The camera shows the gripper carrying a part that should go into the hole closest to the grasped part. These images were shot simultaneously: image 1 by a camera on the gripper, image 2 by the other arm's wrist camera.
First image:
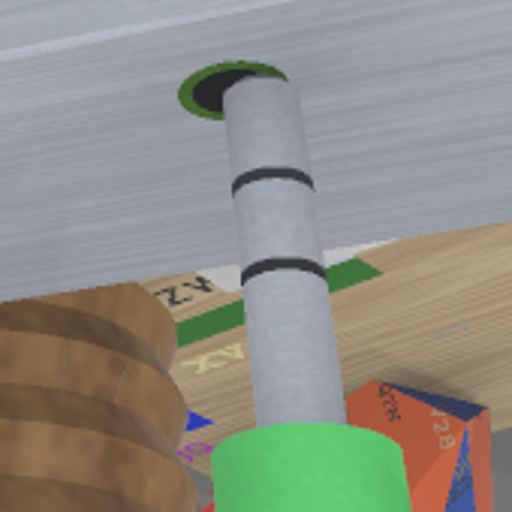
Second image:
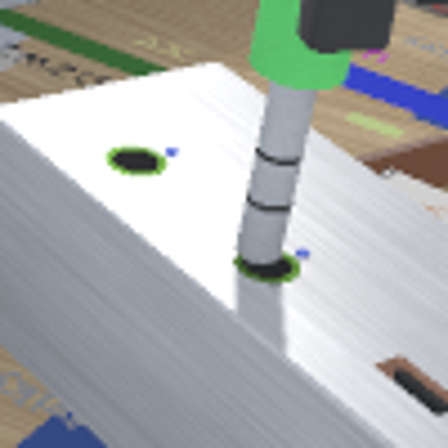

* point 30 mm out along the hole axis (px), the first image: (294, 456)
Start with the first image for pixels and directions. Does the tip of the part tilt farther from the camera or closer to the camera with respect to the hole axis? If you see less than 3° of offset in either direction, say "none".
none
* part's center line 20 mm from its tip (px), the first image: (288, 319)
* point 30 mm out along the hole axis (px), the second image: (303, 69)
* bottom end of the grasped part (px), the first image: (260, 88)
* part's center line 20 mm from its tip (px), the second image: (284, 130)
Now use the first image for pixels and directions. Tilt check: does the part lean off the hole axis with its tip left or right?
right
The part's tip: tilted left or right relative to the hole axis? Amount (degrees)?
3° right
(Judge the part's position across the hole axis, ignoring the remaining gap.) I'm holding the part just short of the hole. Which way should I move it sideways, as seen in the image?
Left.
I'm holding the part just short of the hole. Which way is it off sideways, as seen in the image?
Right.
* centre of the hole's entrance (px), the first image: (233, 91)
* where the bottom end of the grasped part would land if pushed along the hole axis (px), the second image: (257, 257)
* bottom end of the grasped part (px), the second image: (257, 255)
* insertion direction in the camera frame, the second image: [-0.19, 0.92, 0.34]
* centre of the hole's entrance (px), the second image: (267, 265)
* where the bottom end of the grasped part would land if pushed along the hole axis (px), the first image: (259, 85)
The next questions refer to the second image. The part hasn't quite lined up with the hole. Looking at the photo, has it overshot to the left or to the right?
It has overshot to the left.
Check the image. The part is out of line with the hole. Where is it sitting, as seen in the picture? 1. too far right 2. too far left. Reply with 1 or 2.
2
